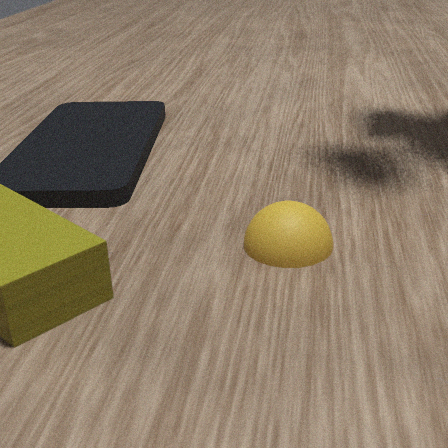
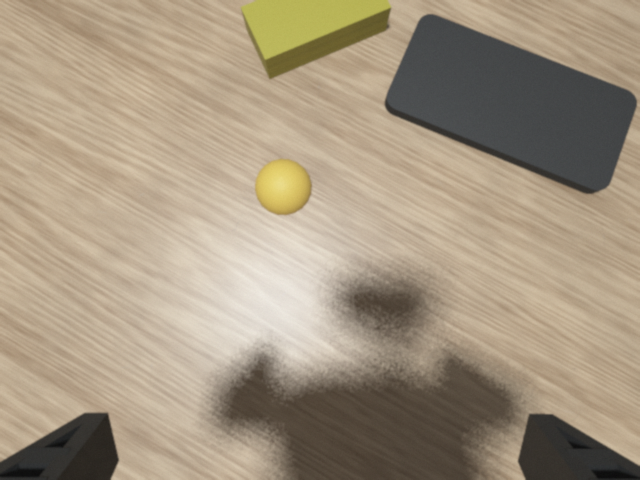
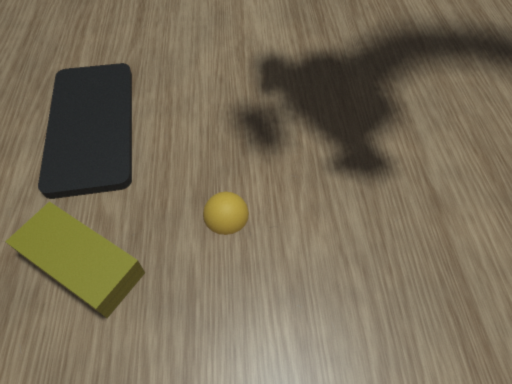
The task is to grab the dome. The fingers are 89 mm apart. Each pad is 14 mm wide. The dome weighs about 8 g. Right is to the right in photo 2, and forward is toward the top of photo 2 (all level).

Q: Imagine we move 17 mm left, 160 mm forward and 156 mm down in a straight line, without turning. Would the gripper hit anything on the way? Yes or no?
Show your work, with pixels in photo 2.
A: Path of the gripper's tip: (318, 437) to (292, 95)
Height above the table: 171 mm to 15 mm
Nothing is in the way.
Answer: No
